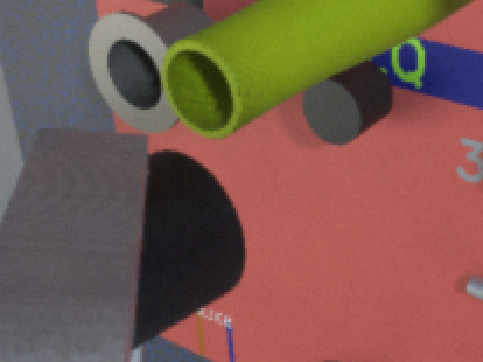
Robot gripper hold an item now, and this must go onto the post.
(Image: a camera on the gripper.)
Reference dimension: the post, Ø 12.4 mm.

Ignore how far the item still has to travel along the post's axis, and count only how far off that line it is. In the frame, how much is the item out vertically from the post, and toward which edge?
12 mm, toward the bottom edge

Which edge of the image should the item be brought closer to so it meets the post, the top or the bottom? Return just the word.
top

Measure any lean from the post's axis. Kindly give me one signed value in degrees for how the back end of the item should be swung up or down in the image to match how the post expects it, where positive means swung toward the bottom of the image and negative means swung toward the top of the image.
+6°

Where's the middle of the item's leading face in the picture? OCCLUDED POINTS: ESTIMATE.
x=189, y=224

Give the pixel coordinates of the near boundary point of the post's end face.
x=229, y=70

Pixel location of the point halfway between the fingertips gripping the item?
x=96, y=234

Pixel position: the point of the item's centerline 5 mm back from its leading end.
x=157, y=240

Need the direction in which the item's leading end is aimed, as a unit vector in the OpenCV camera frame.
[0.64, -0.39, 0.67]

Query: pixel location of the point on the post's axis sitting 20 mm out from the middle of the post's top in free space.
x=73, y=161

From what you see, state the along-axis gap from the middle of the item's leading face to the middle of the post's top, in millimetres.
9 mm

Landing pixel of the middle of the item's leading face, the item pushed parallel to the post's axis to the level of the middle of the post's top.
x=236, y=191
